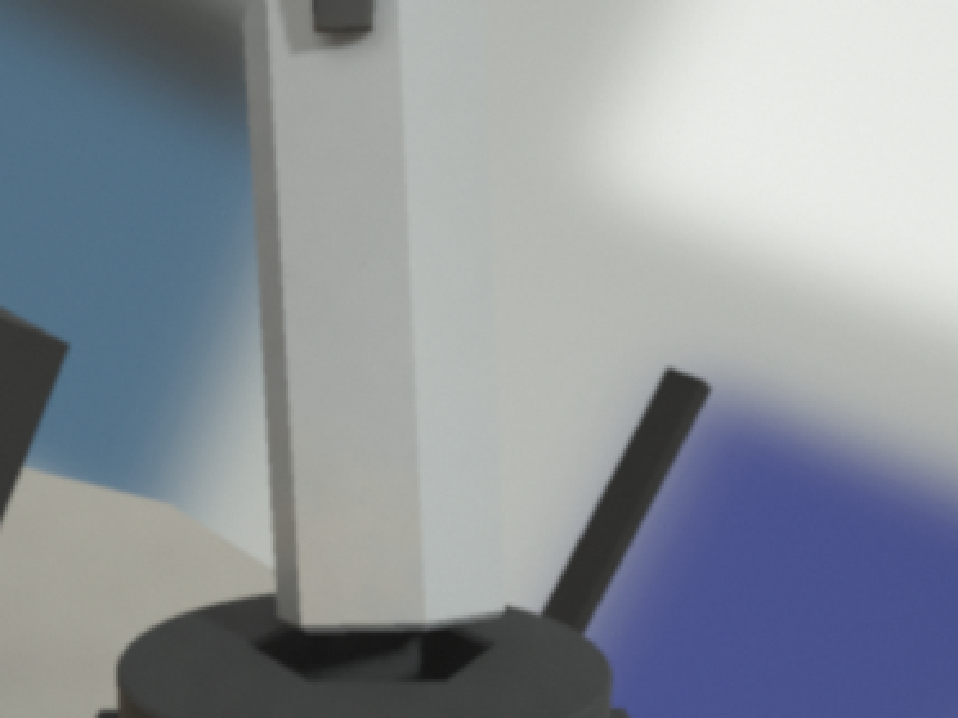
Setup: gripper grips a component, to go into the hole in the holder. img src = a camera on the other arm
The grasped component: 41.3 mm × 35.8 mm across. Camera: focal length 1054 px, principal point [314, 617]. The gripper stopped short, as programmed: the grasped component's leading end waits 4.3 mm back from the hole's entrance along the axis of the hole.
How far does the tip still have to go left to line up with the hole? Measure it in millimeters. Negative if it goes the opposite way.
2.8

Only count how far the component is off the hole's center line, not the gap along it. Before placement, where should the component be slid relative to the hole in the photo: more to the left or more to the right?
It should be slid more to the left.

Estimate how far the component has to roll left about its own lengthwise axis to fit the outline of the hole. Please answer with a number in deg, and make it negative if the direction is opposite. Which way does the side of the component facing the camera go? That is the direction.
-16

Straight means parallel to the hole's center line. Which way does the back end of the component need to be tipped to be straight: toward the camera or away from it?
The back end needs to be tipped toward the camera.

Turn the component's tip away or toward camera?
away

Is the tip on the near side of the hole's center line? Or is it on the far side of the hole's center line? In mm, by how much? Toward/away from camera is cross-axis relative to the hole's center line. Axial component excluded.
Far side, 0.3 mm

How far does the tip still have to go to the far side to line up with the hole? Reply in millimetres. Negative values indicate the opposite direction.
-0.3

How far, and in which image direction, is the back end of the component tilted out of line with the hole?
4° to the left

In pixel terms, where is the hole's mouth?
[371, 643]

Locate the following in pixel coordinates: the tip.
[387, 620]

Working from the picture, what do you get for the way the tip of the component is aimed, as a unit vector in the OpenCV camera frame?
[0.05, 0.99, 0.09]

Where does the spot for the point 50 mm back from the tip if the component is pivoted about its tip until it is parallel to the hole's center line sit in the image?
[392, 327]

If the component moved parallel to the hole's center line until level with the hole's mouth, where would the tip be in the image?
[387, 643]
